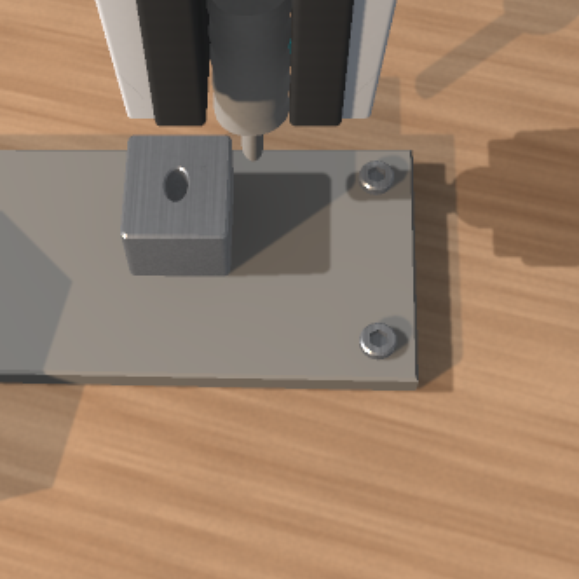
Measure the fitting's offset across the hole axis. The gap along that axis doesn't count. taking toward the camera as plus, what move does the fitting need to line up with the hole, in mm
+4.8 mm
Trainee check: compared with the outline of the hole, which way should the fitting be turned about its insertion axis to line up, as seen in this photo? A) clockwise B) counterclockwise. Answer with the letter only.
A
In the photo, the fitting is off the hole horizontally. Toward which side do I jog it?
The left side
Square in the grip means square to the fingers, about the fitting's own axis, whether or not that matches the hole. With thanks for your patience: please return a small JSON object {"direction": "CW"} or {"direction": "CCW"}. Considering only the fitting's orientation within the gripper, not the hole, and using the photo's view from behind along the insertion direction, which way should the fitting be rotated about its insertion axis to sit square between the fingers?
{"direction": "CW"}
